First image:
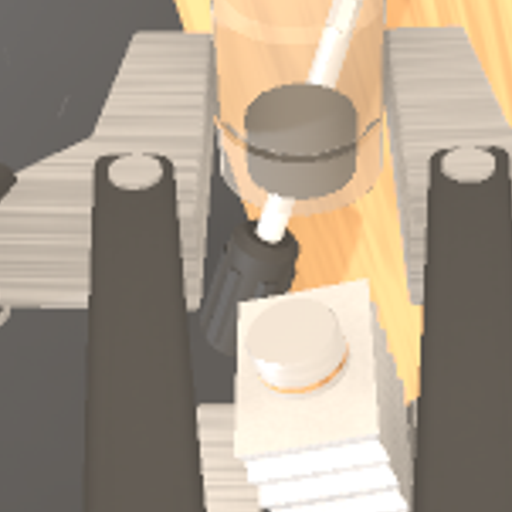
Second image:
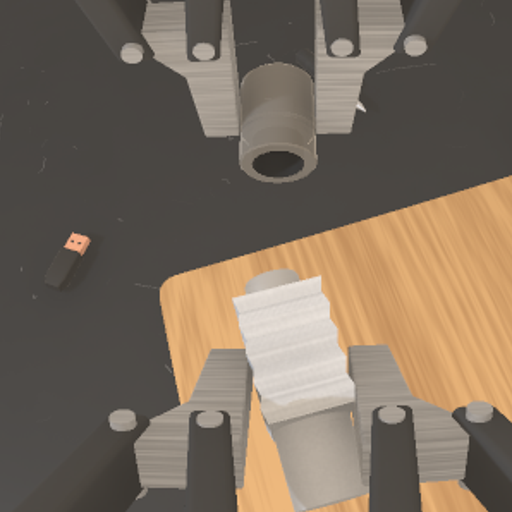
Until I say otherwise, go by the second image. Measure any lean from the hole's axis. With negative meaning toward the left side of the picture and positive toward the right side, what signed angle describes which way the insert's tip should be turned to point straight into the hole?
+14°
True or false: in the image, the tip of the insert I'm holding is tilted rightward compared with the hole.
False
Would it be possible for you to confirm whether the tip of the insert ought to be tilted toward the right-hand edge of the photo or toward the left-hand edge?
It ought to be tilted toward the right-hand edge.
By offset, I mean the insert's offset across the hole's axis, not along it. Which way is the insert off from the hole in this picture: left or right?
left
